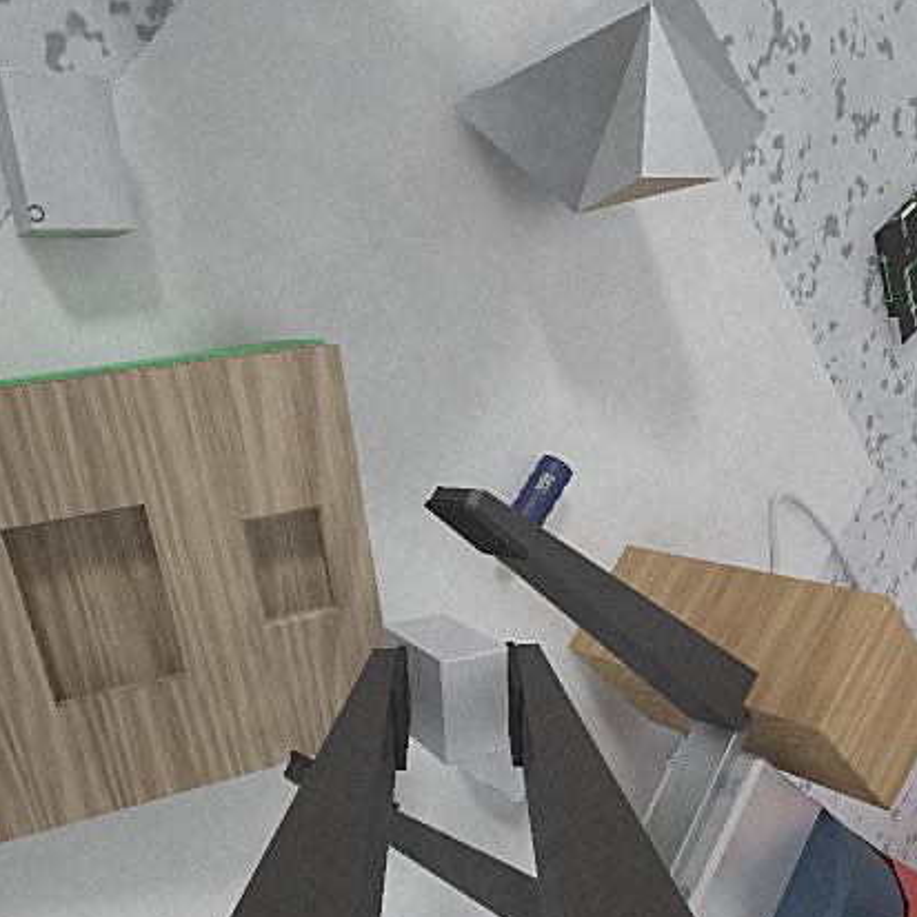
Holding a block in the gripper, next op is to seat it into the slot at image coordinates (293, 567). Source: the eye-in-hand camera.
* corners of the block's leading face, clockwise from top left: [383, 626], [439, 616], [444, 702], [390, 715]
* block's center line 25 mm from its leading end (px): [471, 703]
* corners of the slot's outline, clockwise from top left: [246, 523], [319, 509], [336, 607], [267, 623]
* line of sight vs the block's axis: 29°
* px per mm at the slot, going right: 4.6
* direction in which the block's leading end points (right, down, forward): [-0.46, -0.29, 0.84]
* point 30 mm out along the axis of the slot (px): [327, 602]
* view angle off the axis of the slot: 18°
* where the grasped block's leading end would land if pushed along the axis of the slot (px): [374, 627]
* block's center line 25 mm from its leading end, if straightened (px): [460, 709]

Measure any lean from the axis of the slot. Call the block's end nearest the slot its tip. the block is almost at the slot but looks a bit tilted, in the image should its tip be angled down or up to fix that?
its tip should be angled up.

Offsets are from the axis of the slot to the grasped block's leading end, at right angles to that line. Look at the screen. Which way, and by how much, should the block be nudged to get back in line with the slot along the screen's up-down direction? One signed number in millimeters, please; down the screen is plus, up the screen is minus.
-15.8 mm

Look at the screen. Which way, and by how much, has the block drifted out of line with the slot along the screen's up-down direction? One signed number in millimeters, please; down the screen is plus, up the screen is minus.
+15.8 mm

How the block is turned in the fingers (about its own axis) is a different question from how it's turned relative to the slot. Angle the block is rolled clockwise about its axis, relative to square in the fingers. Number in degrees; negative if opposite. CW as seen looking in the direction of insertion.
-1

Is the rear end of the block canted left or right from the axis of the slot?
right

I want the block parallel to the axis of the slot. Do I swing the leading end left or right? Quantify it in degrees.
right, 5°

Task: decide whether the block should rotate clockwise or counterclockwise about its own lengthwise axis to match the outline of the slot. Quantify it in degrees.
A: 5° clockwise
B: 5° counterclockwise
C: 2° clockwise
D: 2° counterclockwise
B
